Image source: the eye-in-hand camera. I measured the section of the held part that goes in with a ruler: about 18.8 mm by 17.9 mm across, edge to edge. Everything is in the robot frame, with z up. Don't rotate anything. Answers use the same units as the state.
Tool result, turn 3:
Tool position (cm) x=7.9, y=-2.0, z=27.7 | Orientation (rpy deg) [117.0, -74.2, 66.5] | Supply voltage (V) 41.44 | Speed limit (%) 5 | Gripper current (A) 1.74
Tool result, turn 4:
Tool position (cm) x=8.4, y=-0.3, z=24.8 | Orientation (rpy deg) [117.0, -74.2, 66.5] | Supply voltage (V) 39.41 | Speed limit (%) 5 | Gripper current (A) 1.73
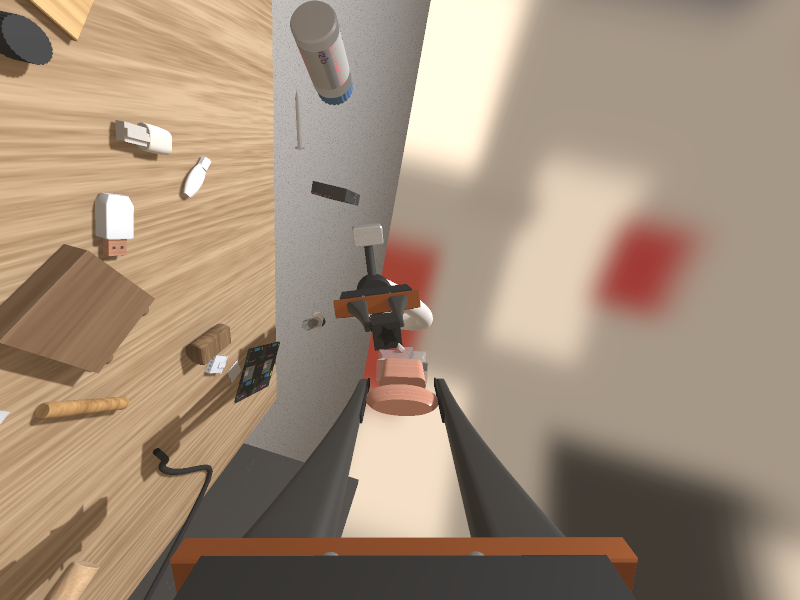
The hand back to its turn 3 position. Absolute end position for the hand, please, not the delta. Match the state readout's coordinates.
x=7.9, y=-2.0, z=27.7
